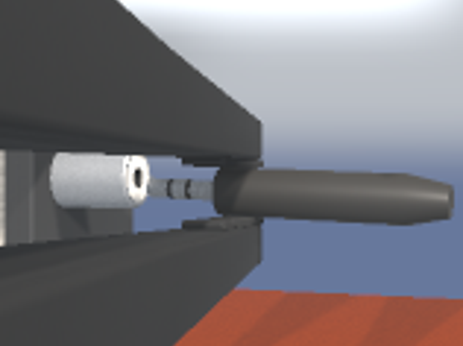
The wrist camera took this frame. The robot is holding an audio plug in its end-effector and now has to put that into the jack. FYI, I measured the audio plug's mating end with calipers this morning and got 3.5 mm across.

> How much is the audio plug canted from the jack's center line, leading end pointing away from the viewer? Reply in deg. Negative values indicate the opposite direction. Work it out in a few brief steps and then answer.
If it were straight, the audio plug would be seen about 64° from end-on
It's seen about 64° from end-on
Its tail end leans 64 - 64 = 0°
Answer: 0
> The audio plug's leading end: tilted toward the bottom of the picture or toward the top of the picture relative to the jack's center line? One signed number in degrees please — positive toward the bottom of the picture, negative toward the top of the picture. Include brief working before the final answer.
Leading end at [149, 187]
50 mm back along its center line: [426, 200]
If it were straight, that would be at [426, 188]
The difference has a component of 12.3 px toward the bottom of the picture
At about 6.16 px/mm, that's 12.3 / 6.16 = 2.0 mm
Its tail end leans asin(2.0 / 50) = 2° that way, so its leading end points toward the top of the picture
Answer: -2
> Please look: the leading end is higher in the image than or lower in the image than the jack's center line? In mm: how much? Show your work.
Leading end at [149, 187], jack at [138, 177]
Gap along the axis ≈ 2.8 mm
Pushed straight in, it lands at [135, 187]
Its miss has a component of 9.6 px toward the bottom of the picture
Scale that way ≈ 5.53 px/mm
Offset = 9.6 / 5.53 = 1.7 mm
Answer: lower, 1.7 mm
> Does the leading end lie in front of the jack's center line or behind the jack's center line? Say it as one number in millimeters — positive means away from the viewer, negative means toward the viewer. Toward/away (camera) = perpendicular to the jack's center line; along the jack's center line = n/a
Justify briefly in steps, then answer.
Leading end at [149, 187], jack at [138, 177]
Gap along the axis ≈ 2.8 mm
Pushed straight in, it lands at [135, 187]
Its miss has a component of 2.7 px toward the viewer
Scale that way ≈ 2.5 px/mm
Offset = 2.7 / 2.5 = 1.1 mm
Answer: -1.1
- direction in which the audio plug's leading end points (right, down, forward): [-0.93, -0.04, 0.36]
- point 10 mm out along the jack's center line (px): [188, 177]
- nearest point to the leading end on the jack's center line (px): [151, 177]
